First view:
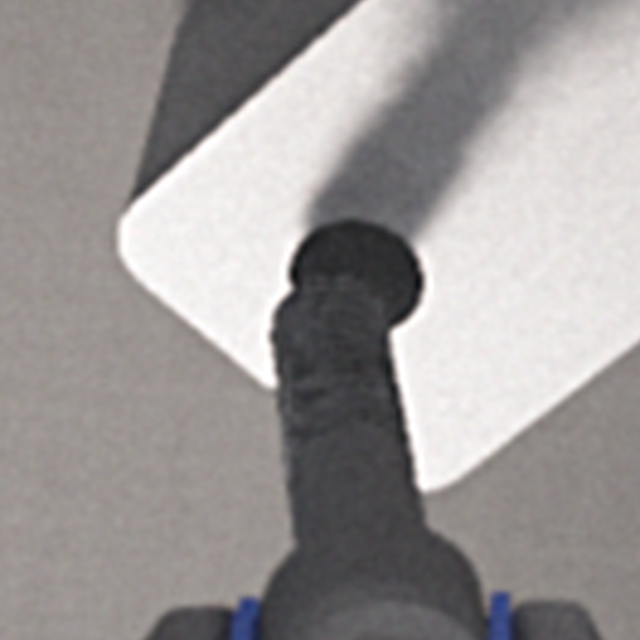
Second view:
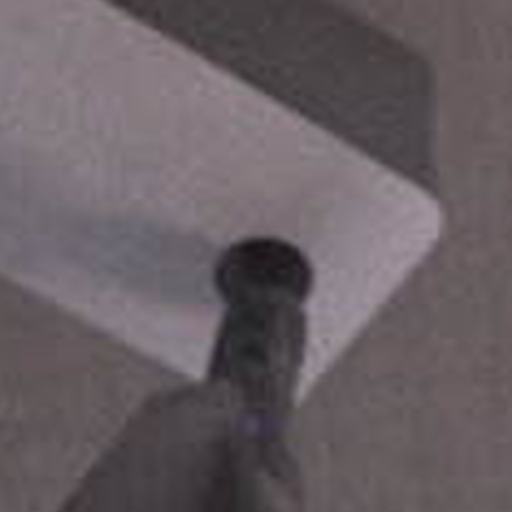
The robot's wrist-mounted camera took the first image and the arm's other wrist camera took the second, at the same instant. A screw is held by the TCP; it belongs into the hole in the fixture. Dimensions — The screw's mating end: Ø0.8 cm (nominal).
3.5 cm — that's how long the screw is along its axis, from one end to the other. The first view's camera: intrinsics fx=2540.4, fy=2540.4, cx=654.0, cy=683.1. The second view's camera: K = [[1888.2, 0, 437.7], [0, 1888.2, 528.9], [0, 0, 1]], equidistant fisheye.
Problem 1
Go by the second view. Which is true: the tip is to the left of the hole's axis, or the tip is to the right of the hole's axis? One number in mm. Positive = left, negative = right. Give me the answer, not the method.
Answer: -1
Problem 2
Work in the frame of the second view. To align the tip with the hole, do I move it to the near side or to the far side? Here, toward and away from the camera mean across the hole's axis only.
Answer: near side
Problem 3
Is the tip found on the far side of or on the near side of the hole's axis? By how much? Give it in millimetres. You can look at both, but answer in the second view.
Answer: far side, 1 mm
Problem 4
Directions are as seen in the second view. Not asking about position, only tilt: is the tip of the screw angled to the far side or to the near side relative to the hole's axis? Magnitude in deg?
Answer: far side, 9°
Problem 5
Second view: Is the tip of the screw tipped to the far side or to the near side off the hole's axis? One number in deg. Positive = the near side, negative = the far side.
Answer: -9
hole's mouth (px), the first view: (356, 279)
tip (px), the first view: (328, 325)
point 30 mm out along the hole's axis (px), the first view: (317, 569)
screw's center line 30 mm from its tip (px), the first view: (374, 622)
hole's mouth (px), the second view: (263, 278)
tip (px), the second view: (265, 323)
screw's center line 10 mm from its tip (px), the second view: (252, 375)
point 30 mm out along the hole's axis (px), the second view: (241, 493)
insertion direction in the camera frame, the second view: [-0.01, -0.66, 0.75]
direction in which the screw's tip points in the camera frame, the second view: [0.03, -0.53, 0.85]
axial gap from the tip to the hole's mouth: 5 mm
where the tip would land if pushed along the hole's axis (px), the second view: (268, 290)
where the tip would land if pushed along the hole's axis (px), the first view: (335, 281)
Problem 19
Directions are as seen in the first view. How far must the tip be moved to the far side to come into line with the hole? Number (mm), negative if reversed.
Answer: 0
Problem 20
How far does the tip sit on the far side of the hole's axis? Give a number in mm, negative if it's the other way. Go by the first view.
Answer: 0
